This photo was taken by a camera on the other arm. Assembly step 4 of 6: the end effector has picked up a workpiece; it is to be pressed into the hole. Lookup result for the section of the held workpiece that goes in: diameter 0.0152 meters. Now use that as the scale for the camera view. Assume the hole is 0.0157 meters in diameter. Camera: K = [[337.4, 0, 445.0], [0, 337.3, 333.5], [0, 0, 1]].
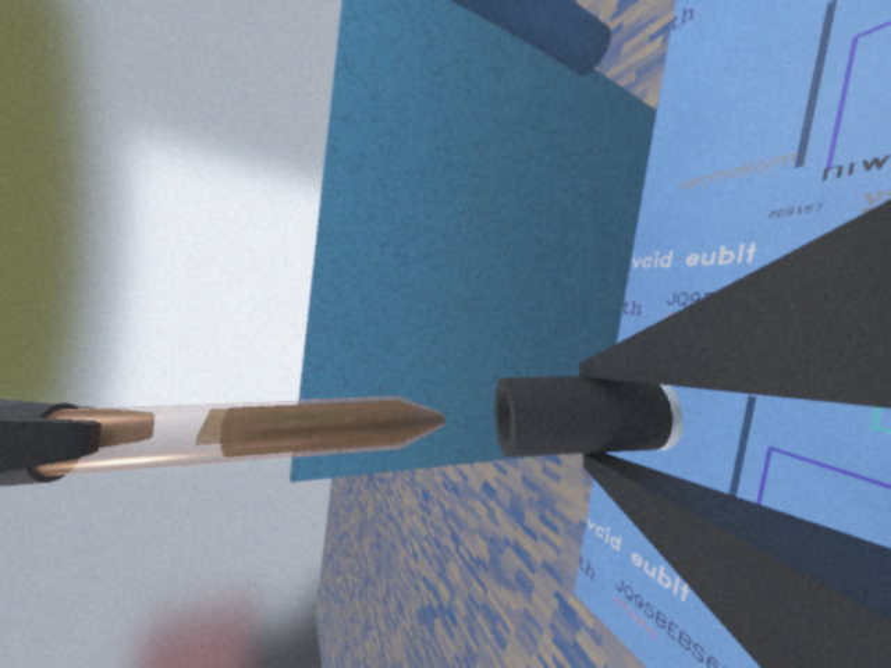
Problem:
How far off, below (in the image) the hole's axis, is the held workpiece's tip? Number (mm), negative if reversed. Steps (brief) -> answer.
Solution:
Tip at (443,419), hole at (503,416)
Gap along the axis ≈ 19.7 mm
Pushed straight in, it lands at (505,417)
Its miss has a component of 1.0 px down in the image
Scale that way ≈ 3.22 px/mm
Offset = 1.0 / 3.22 = 0.3 mm
Answer: +0.3
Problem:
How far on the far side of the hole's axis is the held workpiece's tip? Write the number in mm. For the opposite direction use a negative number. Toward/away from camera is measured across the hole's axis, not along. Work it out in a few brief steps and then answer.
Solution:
Tip at (443,419), hole at (503,416)
Gap along the axis ≈ 19.7 mm
Pushed straight in, it lands at (505,417)
Its miss has a component of 1.3 px toward the camera
Scale that way ≈ 0.82 px/mm
Offset = 1.3 / 0.82 = 1.6 mm
Answer: -1.6
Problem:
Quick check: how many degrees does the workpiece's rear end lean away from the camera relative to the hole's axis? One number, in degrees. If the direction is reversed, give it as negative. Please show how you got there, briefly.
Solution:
If it were straight, the workpiece would be seen about 85° from end-on
It's seen about 76° from end-on
Its rear end leans 85 - 76 = 9° toward the camera, so its tip points away from the camera
Answer: -9
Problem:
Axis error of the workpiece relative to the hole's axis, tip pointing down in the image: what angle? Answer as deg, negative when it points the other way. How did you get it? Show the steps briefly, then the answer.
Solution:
Tip at (443,419)
50 mm back along its center line: (266,429)
If it were straight, that would be at (276,425)
The difference has a component of 4.0 px down in the image
At about 3.64 px/mm, that's 4.0 / 3.64 = 1.1 mm
Its rear end leans asin(1.1 / 50) = 1° that way, so its tip points up in the image
Answer: -1
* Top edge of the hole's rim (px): (501,391)
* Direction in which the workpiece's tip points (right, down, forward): [0.97, 0.01, 0.26]
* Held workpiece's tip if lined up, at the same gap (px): (442,418)
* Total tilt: 9 deg
